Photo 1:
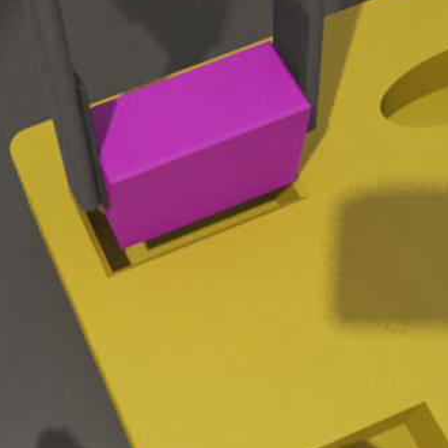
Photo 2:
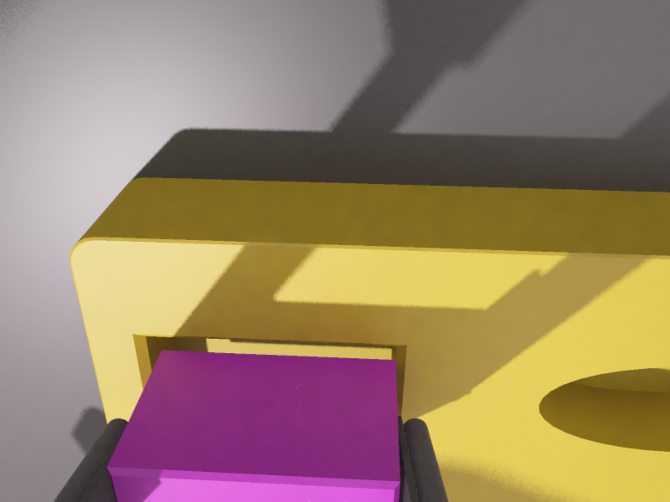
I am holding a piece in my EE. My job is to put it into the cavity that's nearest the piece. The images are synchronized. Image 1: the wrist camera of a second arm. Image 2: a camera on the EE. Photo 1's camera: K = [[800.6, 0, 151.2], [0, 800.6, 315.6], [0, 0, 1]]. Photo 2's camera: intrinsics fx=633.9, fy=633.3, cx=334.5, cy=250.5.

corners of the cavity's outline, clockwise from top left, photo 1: [76, 190], [258, 119], [301, 193], [111, 269]
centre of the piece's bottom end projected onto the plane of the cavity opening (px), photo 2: [280, 389]
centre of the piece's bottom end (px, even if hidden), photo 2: [280, 390]
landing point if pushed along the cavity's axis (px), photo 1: [192, 185]
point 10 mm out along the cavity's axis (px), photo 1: [187, 171]
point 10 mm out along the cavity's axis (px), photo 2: [264, 425]
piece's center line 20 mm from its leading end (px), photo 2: [266, 458]
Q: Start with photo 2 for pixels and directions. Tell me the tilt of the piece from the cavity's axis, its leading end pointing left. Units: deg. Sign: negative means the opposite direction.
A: 0
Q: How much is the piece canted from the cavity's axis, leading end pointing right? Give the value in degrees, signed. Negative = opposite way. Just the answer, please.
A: 0
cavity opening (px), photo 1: [187, 191]
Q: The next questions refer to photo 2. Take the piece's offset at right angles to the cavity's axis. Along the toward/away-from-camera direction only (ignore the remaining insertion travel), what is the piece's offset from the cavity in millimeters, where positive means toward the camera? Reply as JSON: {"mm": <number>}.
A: {"mm": 2}
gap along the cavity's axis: 0 mm
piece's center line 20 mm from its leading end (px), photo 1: [193, 143]
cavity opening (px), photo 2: [271, 393]
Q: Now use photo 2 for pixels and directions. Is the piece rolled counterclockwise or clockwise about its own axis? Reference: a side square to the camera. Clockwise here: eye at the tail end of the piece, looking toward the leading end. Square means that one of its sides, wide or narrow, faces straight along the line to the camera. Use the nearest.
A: counterclockwise
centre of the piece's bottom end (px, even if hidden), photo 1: [192, 185]
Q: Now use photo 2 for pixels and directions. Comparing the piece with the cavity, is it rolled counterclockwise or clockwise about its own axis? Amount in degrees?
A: 0°
